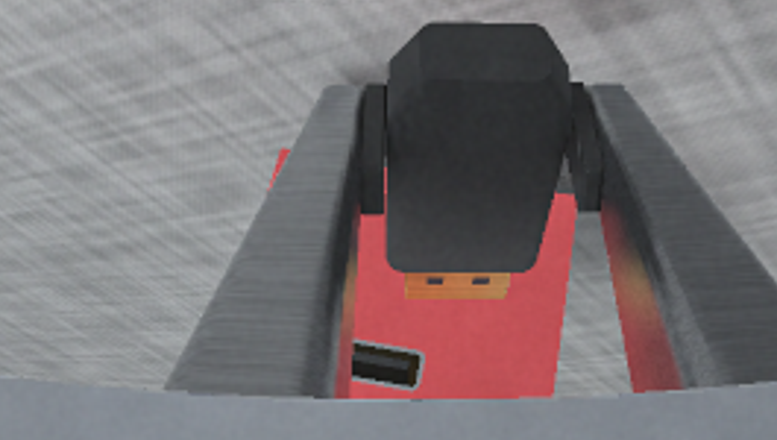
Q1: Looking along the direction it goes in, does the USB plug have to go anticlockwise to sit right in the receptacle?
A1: No

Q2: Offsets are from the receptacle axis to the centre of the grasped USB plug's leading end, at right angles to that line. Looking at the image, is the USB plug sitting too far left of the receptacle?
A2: No
